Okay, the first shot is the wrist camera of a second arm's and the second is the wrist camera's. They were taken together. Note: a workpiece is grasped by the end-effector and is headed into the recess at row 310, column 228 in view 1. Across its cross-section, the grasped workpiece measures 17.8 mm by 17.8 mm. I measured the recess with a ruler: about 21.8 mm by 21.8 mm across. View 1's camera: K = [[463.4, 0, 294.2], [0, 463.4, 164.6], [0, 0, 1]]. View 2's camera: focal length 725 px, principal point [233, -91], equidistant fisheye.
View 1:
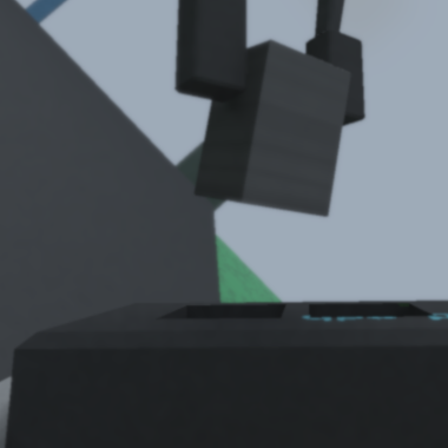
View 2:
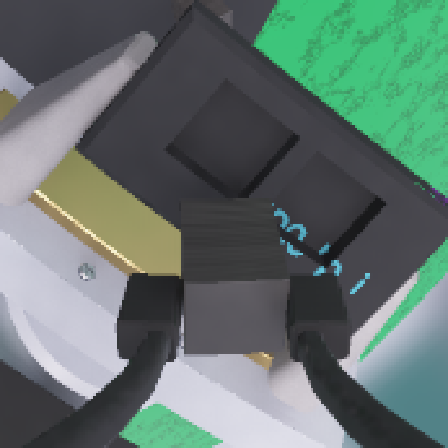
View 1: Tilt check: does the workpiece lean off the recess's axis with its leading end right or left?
left
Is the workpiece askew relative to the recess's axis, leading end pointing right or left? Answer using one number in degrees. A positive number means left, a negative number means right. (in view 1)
9.5
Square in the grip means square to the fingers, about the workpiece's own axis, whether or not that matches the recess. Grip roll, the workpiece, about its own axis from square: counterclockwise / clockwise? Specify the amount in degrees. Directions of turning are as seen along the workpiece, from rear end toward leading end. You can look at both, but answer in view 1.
clockwise, 1.5 deg
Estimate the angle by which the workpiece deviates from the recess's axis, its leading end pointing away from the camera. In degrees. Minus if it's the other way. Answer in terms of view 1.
6.3
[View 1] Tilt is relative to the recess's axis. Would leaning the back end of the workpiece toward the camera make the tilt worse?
Yes
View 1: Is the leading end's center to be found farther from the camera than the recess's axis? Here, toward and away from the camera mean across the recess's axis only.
no
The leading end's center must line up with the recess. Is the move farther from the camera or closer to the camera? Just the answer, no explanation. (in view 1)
farther
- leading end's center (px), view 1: [259, 205]
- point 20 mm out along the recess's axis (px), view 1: [229, 208]
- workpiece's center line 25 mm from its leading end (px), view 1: [282, 72]
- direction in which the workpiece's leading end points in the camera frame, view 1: [-0.16, 0.98, -0.10]
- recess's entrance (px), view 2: [232, 144]
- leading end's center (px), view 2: [224, 234]
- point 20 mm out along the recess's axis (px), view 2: [232, 176]
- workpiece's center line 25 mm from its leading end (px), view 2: [235, 315]
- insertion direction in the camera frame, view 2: [0.00, 0.00, 1.00]
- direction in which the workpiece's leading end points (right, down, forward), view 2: [-0.08, -0.18, 0.98]
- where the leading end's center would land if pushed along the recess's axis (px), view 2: [225, 198]
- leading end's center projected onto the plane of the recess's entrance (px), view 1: [259, 318]
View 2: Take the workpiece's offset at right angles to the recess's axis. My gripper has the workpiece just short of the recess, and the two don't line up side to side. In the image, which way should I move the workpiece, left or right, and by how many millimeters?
Right, 1 mm
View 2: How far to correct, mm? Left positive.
-1 mm
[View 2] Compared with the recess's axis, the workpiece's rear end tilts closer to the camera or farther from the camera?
farther
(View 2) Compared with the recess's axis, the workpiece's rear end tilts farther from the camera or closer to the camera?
farther
